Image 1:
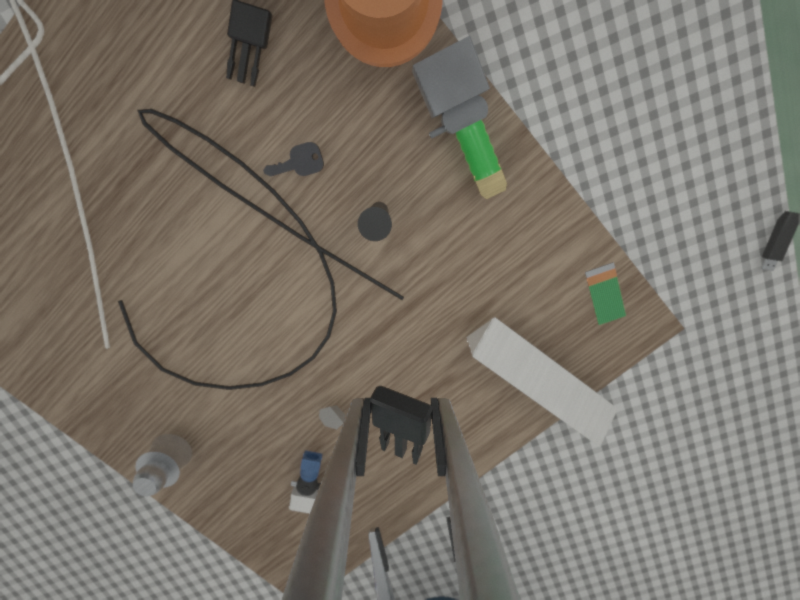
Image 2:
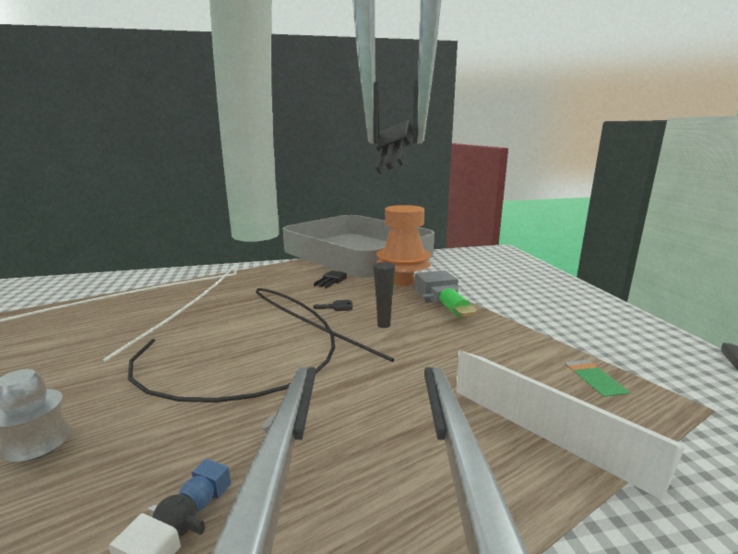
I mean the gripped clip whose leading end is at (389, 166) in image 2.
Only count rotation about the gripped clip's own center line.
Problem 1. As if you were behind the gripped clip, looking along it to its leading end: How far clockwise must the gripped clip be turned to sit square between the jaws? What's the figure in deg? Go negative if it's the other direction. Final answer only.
-24.0
